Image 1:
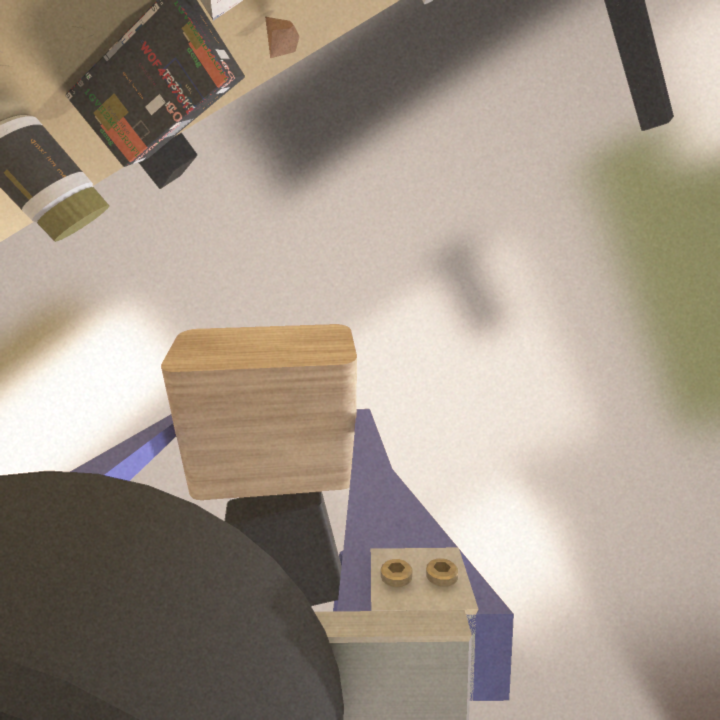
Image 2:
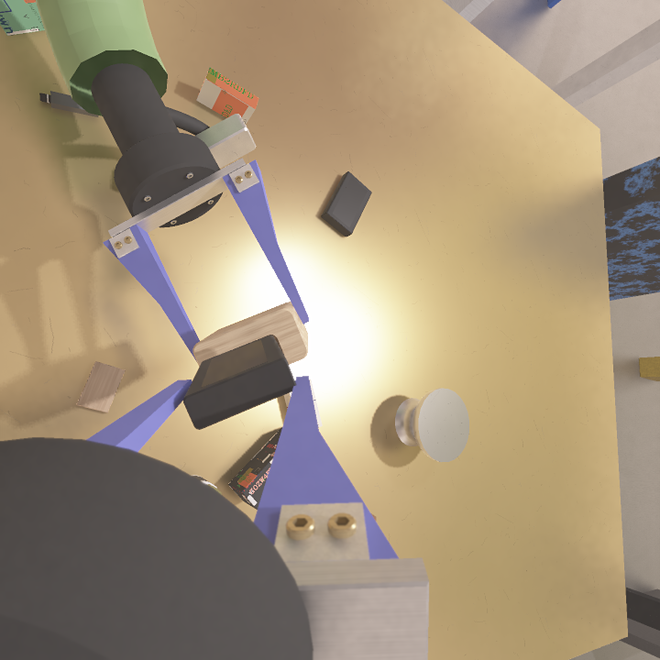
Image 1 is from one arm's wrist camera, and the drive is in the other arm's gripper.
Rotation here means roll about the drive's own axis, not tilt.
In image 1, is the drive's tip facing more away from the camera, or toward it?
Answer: toward
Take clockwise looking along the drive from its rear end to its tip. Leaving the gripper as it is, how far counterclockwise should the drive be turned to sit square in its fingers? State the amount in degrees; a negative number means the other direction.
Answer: -18
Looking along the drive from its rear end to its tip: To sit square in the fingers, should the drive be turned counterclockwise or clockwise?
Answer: clockwise
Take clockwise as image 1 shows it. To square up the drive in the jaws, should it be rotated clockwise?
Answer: no
